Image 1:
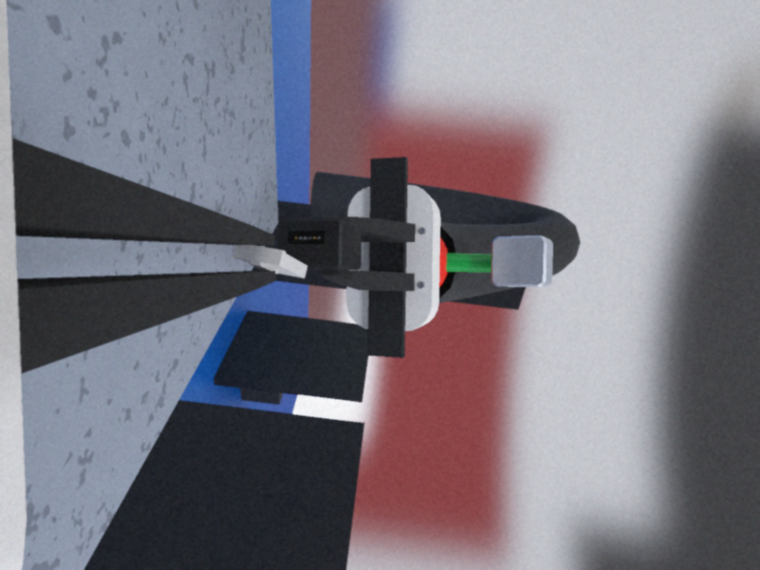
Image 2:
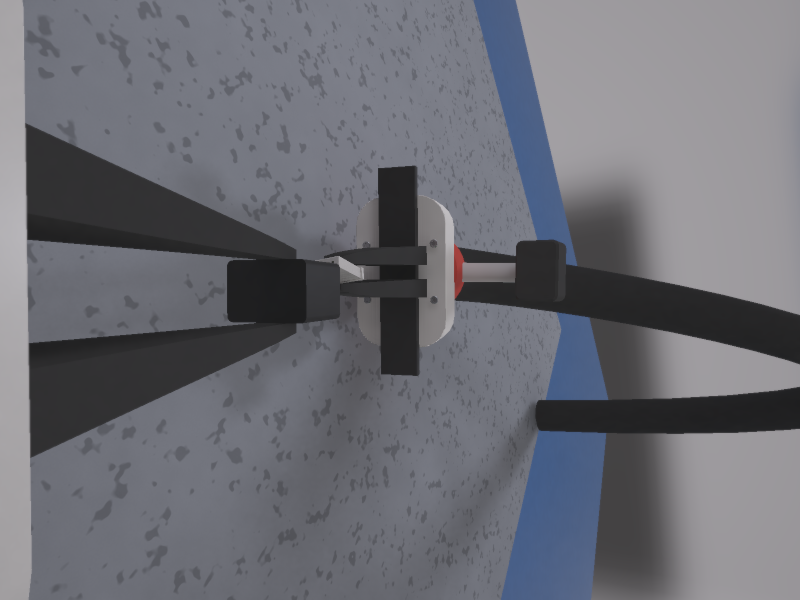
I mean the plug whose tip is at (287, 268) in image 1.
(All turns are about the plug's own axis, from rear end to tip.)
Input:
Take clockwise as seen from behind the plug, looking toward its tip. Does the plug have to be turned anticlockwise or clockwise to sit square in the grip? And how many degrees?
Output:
Anticlockwise, 9°
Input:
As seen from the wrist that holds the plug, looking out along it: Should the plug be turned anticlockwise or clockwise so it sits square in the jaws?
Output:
Anticlockwise
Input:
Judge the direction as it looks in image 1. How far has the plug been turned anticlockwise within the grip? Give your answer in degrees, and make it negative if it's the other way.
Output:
-9
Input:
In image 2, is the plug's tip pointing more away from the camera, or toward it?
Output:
Toward
